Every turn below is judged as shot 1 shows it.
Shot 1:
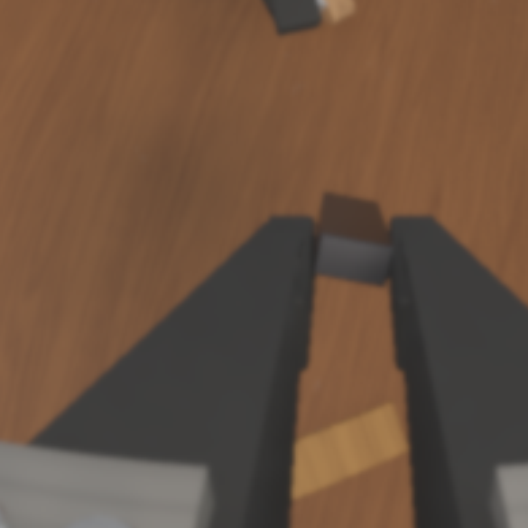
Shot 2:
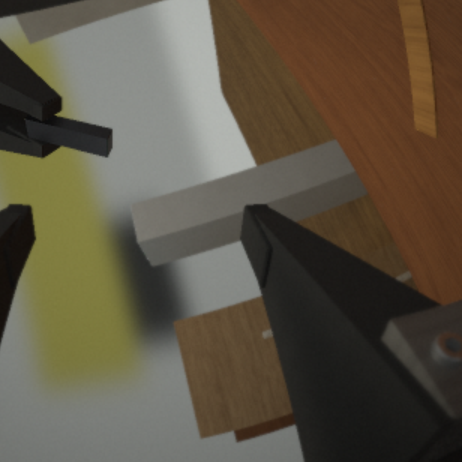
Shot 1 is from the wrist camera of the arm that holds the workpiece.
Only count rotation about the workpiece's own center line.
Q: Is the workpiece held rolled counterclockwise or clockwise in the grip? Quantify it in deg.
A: Clockwise, 12°

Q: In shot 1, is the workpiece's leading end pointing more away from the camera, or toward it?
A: Away
